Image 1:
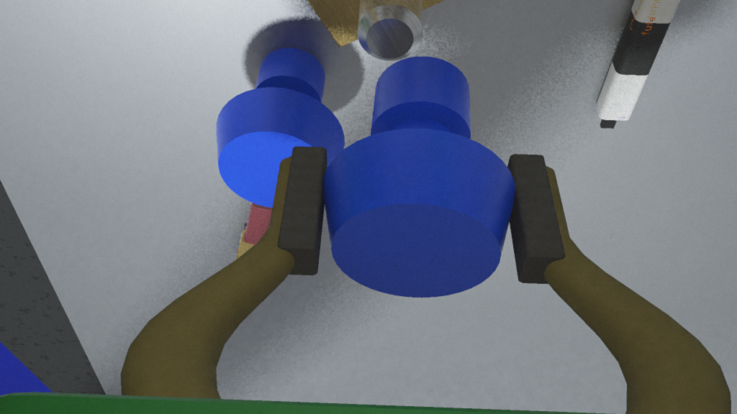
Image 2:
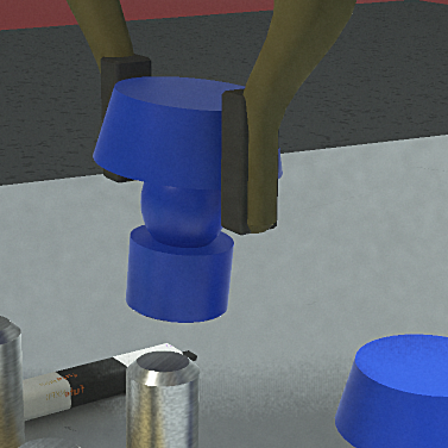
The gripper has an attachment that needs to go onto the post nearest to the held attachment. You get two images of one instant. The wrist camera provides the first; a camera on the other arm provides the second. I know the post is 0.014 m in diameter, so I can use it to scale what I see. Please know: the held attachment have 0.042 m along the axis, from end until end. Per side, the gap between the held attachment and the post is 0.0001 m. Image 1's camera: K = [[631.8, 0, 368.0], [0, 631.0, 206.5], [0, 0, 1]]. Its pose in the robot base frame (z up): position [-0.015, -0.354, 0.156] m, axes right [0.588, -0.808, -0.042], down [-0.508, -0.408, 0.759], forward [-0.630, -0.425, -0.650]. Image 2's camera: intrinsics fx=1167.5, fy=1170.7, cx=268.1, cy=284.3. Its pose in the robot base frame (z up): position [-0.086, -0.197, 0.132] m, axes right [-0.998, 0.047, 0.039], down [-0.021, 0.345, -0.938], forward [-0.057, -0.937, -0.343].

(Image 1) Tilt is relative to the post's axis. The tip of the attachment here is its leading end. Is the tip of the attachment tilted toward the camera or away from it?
toward
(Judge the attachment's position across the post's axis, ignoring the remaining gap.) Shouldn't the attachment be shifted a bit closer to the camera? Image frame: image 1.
Yes
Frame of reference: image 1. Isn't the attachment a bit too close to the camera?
No
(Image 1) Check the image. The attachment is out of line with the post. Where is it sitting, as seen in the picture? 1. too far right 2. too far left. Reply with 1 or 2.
1
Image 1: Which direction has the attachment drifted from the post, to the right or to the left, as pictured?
It has drifted to the right.
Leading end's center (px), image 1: (422, 92)
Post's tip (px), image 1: (389, 39)
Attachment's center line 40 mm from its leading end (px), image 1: (415, 247)
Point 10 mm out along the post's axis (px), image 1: (388, 68)
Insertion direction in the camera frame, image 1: [0.04, -0.76, 0.65]
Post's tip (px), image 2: (163, 361)
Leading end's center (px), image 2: (176, 303)
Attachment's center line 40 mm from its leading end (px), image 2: (193, 101)
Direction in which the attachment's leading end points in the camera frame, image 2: [-0.10, 0.93, 0.34]
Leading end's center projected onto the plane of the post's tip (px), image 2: (176, 339)
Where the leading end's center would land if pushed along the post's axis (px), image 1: (421, 70)
